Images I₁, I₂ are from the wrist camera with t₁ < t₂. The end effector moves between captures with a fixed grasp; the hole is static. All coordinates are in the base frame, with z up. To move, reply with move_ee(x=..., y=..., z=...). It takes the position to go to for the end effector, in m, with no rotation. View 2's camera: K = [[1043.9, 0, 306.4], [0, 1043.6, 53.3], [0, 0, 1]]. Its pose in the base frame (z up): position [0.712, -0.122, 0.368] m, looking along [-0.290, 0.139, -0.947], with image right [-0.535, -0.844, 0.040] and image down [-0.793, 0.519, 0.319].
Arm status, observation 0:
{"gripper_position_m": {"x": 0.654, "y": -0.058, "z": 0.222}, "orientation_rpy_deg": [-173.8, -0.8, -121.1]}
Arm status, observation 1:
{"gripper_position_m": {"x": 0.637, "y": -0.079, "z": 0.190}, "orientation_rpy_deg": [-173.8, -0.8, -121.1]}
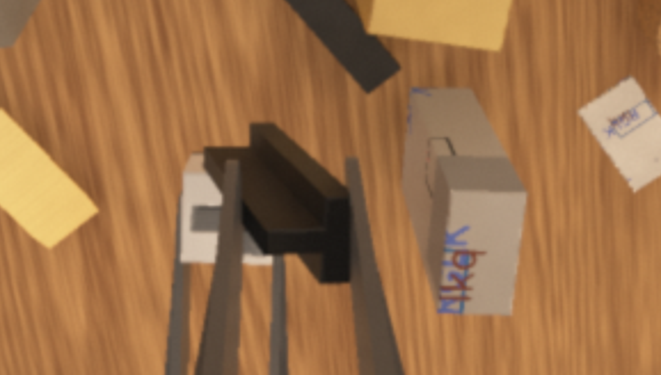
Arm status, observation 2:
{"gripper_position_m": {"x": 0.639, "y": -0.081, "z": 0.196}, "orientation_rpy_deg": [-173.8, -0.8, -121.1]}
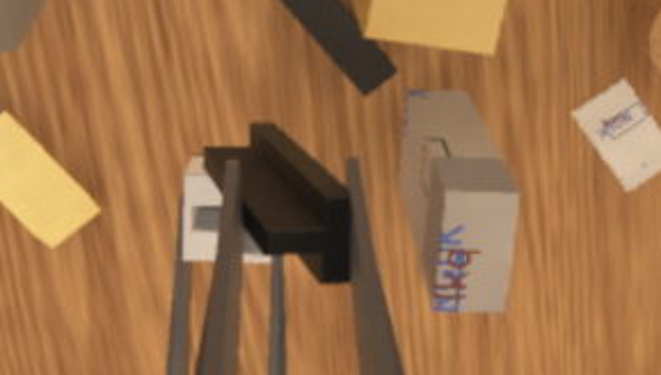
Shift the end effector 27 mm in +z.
move_ee(x=0.639, y=-0.081, z=0.223)
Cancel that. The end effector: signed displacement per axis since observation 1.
{"x": 0.002, "y": -0.002, "z": 0.006}
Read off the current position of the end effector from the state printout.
{"x": 0.639, "y": -0.081, "z": 0.196}
